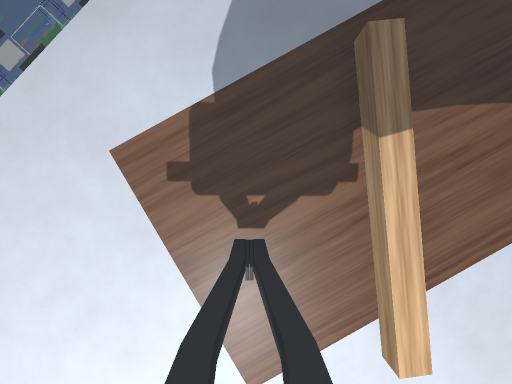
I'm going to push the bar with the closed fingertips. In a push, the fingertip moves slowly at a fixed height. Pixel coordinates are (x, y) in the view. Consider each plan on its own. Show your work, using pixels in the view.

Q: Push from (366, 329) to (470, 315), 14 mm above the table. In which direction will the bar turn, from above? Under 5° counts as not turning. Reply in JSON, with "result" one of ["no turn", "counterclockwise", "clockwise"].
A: Center of mass: (392, 203)
Looking along the push, its line passes 95 mm right of the center of mass.
Pushing on the right turns it counterclockwise.
Answer: {"result": "counterclockwise"}

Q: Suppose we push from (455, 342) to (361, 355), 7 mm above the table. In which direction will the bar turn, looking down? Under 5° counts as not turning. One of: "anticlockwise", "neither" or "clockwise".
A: Center of mass: (392, 203)
Looking along the push, its line passes 121 mm left of the center of mass.
Pushing on the left turns it clockwise.
Answer: clockwise

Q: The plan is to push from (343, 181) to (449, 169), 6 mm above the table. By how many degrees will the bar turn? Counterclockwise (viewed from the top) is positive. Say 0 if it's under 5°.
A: Center of mass: (392, 203)
Looking along the push, its line passes 21 mm left of the center of mass.
Pushing on the left turns it clockwise.
Answer: -30

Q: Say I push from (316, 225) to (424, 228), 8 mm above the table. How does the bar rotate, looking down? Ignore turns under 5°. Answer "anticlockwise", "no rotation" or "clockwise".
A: Center of mass: (392, 203)
Looking along the push, its line passes 19 mm right of the center of mass.
Pushing on the right turns it counterclockwise.
Answer: anticlockwise

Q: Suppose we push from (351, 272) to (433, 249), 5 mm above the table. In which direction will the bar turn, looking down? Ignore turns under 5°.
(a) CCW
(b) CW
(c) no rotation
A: Center of mass: (392, 203)
Looking along the push, its line passes 47 mm right of the center of mass.
Pushing on the right turns it counterclockwise.
Answer: a

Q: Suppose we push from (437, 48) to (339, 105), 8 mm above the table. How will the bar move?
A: Center of mass: (392, 203)
Looking along the push, its line passes 86 mm right of the center of mass.
Pushing on the right turns it counterclockwise.
Answer: It slides, and turns counterclockwise by about 20° (seen from above).
